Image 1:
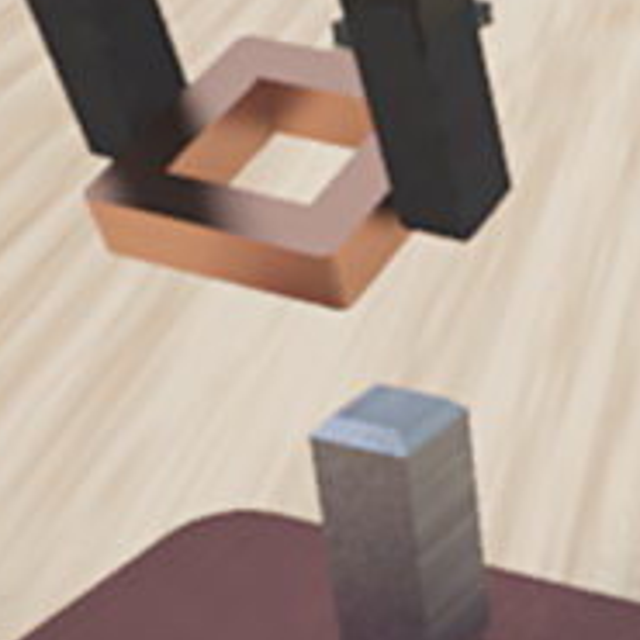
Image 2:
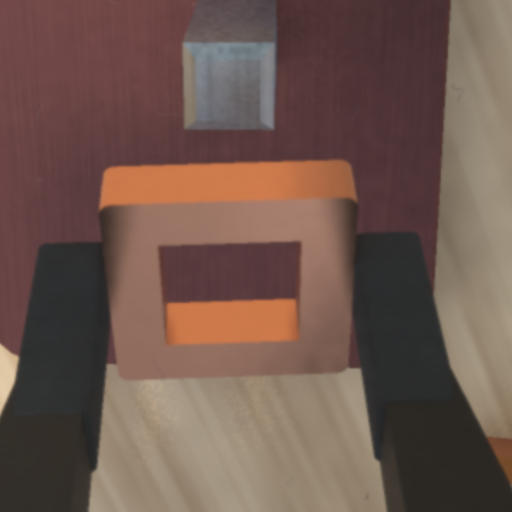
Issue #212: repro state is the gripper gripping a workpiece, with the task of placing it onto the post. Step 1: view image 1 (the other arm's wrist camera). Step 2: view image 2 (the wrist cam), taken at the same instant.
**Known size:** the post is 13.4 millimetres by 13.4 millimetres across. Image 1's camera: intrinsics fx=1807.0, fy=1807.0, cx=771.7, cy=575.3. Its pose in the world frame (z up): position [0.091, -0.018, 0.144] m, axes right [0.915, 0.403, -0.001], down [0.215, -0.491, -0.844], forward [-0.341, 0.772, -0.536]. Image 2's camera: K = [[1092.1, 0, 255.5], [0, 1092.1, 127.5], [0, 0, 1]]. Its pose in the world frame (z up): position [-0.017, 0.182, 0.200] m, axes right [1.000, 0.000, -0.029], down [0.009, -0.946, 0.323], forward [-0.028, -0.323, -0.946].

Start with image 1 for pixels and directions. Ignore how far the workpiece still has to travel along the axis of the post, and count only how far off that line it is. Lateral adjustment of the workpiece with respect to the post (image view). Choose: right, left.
Right
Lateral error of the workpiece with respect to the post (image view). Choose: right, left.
Left
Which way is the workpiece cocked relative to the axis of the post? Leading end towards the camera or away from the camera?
Away
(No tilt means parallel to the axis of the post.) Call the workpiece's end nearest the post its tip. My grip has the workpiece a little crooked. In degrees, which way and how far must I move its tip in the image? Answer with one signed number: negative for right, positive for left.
7.6°
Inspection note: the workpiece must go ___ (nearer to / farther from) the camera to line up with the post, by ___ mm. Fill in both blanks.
Farther from, 10.5 mm
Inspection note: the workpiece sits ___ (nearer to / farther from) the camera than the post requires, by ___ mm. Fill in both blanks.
Nearer to, 10.5 mm
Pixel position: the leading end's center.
[301, 195]
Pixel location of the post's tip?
[387, 405]
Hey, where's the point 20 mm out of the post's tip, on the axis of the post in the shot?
[366, 243]
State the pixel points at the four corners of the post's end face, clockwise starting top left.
[330, 415], [376, 382], [444, 396], [399, 430]
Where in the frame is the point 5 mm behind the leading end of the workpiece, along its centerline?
[288, 155]
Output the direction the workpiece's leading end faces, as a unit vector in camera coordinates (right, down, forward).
[0.06, 0.64, 0.76]
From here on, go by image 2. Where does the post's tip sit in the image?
[228, 90]
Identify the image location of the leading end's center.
[230, 253]
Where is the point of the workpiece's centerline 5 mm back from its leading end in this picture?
[230, 282]
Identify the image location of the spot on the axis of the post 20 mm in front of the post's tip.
[219, 135]
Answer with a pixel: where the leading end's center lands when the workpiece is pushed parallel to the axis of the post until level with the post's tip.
[240, 167]
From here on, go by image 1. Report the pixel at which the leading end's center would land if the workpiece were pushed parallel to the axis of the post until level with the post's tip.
[339, 454]
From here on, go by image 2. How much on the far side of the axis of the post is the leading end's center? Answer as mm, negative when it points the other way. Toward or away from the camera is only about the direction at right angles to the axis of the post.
11.6
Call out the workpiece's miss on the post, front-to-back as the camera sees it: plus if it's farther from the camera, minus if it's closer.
+11.6 mm
